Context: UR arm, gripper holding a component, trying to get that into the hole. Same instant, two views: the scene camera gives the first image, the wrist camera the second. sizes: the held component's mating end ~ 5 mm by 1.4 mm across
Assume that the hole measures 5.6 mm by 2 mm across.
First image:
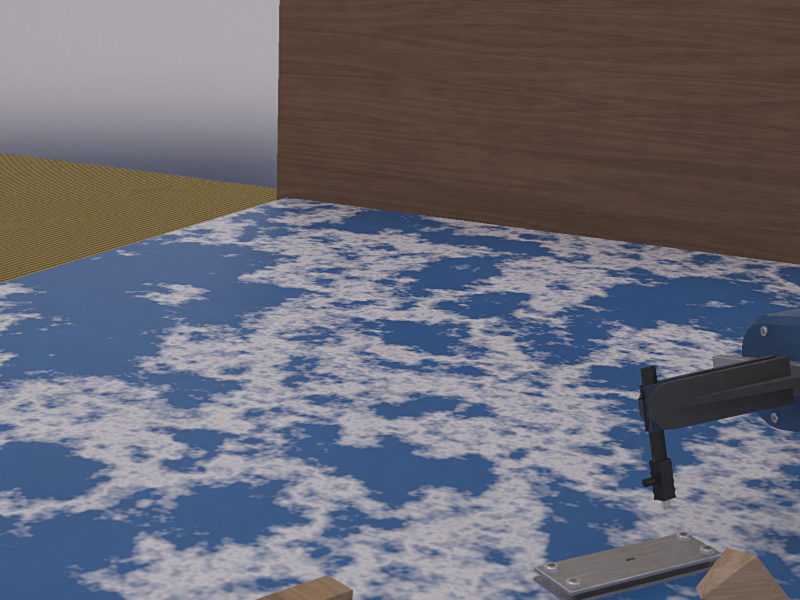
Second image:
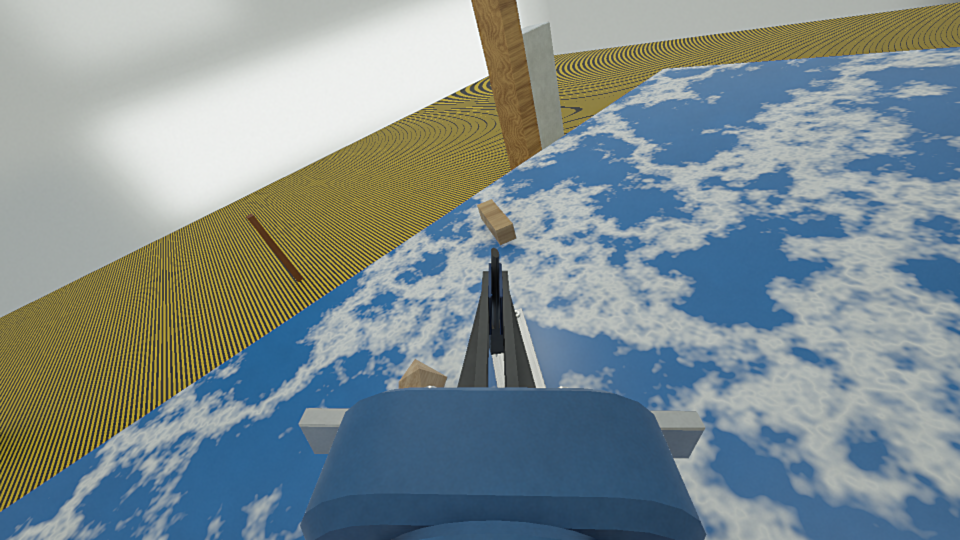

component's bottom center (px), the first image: (666, 509)
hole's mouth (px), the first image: (630, 559)
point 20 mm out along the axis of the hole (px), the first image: (634, 518)
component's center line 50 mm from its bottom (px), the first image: (652, 401)
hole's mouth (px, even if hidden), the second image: (516, 363)
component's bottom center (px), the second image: (496, 355)
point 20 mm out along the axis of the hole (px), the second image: (509, 342)
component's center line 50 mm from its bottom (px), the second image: (495, 281)
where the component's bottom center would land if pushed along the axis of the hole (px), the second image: (506, 382)
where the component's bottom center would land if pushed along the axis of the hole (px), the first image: (661, 561)
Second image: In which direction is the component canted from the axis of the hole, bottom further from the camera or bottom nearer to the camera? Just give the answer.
nearer
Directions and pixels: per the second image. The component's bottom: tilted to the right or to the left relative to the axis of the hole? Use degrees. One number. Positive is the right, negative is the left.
-14.7
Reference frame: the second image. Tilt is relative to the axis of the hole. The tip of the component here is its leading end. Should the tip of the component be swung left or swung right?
It should be swung right.
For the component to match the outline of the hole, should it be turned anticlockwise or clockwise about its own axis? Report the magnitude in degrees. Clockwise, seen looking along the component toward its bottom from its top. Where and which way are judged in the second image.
Unclear from this view: somewhere between 9.0 degrees clockwise and 20.0 degrees anticlockwise. A closer look or another angle would help.
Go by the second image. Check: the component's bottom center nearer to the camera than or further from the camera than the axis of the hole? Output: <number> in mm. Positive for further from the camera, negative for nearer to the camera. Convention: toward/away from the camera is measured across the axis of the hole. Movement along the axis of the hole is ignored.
-10.2
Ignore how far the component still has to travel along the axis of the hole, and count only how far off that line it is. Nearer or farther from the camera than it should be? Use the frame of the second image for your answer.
nearer
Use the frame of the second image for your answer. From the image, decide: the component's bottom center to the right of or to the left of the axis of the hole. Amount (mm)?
left, 9.7 mm
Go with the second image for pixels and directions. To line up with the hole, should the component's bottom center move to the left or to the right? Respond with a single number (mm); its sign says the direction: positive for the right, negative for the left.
9.7
